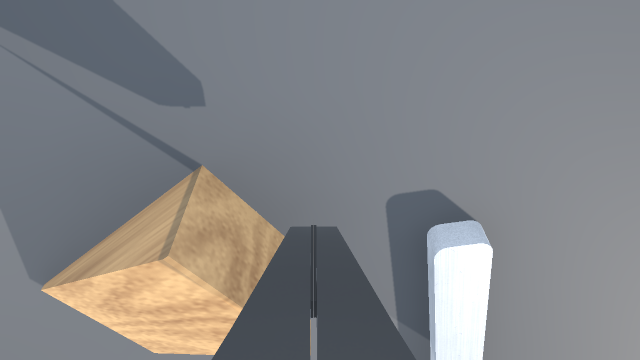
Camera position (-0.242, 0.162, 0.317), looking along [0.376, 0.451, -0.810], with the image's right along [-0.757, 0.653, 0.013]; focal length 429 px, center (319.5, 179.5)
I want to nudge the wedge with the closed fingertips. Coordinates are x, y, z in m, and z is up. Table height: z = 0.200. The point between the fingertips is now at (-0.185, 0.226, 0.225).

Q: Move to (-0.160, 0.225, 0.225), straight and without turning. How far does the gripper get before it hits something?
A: About 0.013 m

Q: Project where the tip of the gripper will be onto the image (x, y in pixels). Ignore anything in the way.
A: (250, 271)

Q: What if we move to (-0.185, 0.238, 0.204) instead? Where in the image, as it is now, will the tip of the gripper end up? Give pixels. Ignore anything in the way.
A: (335, 209)

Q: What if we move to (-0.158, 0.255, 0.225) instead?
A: (308, 318)

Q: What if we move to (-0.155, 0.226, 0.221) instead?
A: (243, 269)

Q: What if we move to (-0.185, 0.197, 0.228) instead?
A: (237, 178)

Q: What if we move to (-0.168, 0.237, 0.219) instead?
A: (295, 264)

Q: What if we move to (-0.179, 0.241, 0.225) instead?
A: (330, 269)
